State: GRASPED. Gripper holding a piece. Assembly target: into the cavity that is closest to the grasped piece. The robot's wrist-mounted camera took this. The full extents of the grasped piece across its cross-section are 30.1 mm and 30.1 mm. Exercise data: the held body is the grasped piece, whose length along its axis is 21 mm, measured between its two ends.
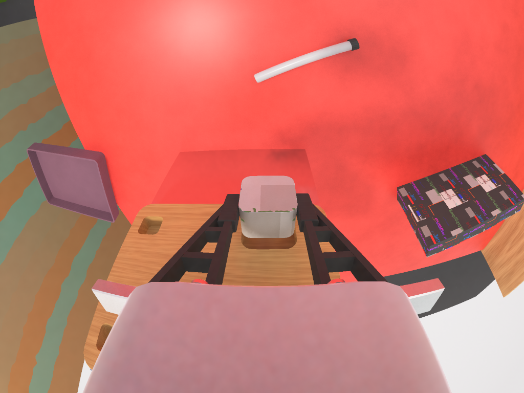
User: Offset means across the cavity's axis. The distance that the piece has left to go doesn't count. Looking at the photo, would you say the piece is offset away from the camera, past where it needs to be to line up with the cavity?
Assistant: Yes

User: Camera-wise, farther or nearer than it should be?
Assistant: Farther

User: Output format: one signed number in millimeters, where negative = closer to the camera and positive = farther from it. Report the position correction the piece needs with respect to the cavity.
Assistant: -1.2
